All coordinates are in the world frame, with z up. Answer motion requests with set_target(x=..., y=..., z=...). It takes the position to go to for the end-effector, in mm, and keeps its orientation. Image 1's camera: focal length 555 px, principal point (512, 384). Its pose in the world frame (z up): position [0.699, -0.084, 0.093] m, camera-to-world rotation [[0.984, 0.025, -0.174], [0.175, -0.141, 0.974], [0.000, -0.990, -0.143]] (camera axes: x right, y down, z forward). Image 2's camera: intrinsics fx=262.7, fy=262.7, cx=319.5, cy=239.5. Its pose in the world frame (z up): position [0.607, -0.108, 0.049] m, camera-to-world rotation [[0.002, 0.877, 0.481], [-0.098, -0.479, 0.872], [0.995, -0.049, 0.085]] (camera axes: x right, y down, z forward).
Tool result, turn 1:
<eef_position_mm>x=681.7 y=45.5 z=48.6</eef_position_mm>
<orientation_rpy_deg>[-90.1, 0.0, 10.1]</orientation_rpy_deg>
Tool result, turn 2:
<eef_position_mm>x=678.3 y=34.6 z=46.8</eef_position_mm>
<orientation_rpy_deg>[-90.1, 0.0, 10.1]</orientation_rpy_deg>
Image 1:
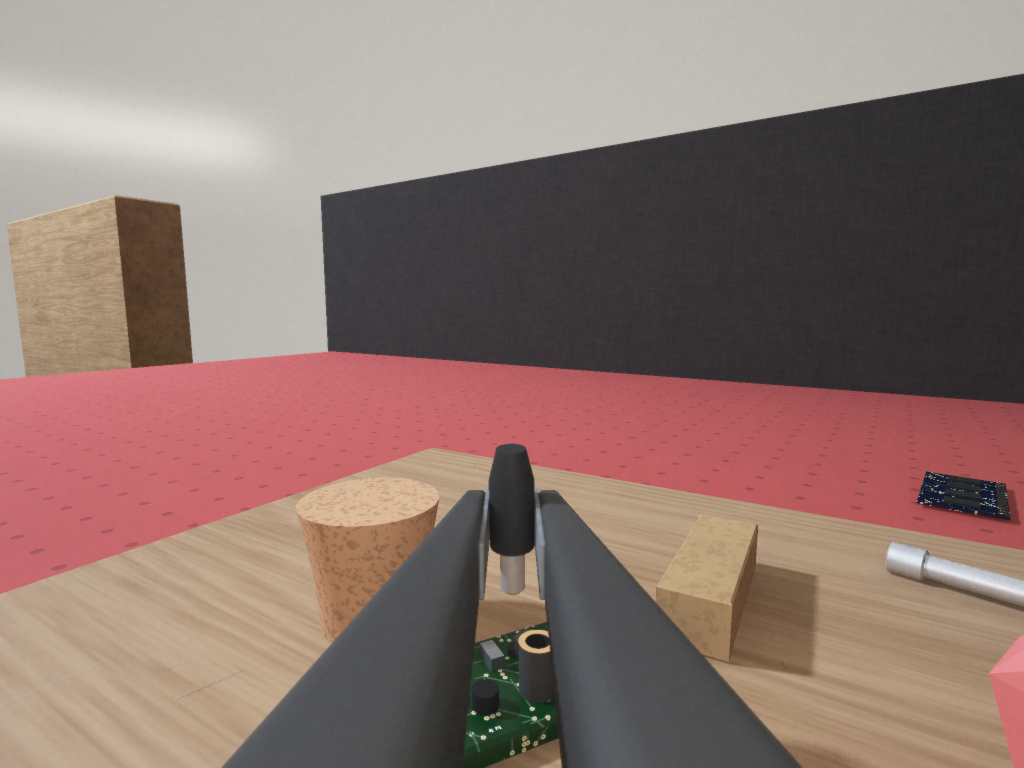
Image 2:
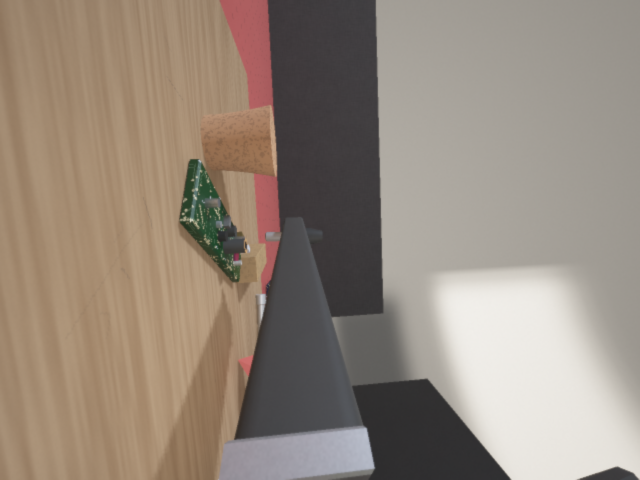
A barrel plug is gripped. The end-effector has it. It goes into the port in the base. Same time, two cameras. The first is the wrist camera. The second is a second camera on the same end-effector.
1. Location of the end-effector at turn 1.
x=681.7 y=45.5 z=48.6

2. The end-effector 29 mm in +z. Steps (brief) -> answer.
Now at x=678.3 y=34.6 z=46.8
Move by x=0.0 y=0.0 z=29.0
x: 678.3 + 0.0 = 678.3
y: 34.6 + 0.0 = 34.6
z: 46.8 + 29.0 = 75.8
Answer: set_target(x=678.3, y=34.6, z=75.8)
